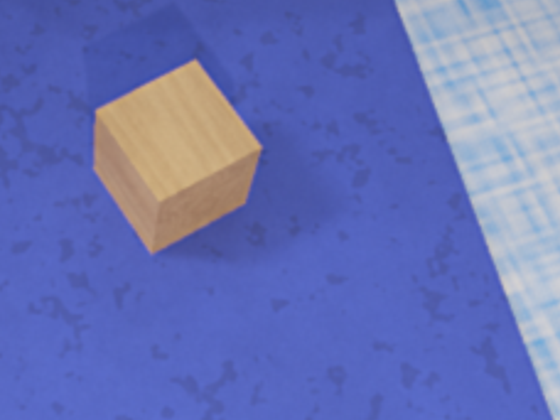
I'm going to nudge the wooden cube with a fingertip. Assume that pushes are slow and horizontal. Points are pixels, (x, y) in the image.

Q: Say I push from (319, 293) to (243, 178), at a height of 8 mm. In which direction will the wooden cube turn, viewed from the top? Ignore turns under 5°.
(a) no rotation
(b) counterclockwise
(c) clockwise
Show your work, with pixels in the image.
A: In the image, it goes mostly up.
The center of mass is at (173, 158). Projected to the push's height, it's at (171, 170).
The push's line passes right of the center of mass.
Pushing up, right of the center of mass, turns it counterclockwise.
Answer: b
